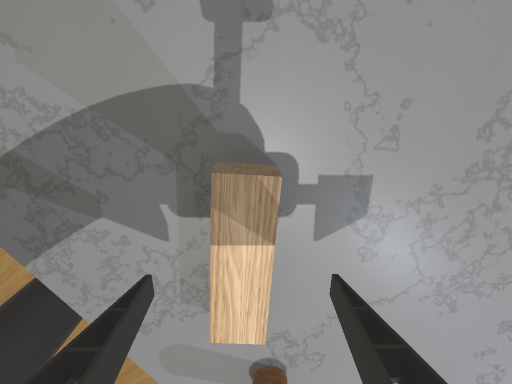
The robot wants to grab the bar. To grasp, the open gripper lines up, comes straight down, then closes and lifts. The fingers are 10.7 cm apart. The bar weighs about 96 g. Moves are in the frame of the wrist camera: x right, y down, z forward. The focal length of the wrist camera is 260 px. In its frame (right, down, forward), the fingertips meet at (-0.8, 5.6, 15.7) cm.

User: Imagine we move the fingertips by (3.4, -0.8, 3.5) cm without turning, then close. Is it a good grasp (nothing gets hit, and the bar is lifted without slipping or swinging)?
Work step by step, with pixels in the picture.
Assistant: Open fingertips: (218, 256) and (363, 256)
Their height above the table: 1.2 cm
Way in: a finger hits the bar at (210, 261).
Answer: No.

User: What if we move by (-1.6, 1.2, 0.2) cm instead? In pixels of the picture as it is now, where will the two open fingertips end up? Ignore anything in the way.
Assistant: (127, 304) and (303, 303)

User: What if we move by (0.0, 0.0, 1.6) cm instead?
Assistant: (162, 276) and (323, 275)

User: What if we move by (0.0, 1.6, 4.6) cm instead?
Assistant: (176, 284) and (313, 284)

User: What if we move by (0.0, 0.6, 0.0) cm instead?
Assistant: (153, 295) and (330, 294)
